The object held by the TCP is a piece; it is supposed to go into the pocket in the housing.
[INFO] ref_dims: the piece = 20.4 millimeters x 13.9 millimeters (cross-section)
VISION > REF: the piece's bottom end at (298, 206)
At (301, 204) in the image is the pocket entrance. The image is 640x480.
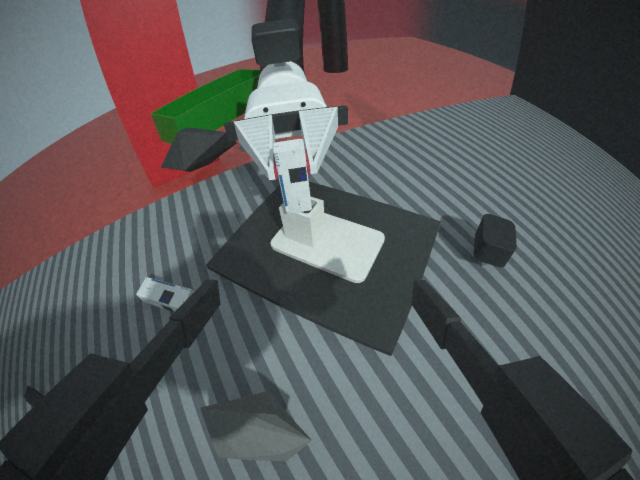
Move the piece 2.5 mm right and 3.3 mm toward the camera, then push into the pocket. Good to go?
No. That move goes the wrong way. Twist the piece 37° clockwise, as seen from its rear end. Move the piece 2.5 mm right and 3.3 mm away from the camera. Then guide it straight in.
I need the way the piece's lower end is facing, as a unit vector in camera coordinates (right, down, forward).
[0.07, 0.66, 0.75]
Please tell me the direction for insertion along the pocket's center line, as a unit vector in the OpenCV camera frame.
[0.07, 0.66, 0.75]
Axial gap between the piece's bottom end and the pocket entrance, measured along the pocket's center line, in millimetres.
1.2 mm
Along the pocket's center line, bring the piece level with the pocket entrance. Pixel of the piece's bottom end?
(298, 207)
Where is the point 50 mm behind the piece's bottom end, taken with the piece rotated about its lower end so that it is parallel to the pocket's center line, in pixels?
(289, 151)
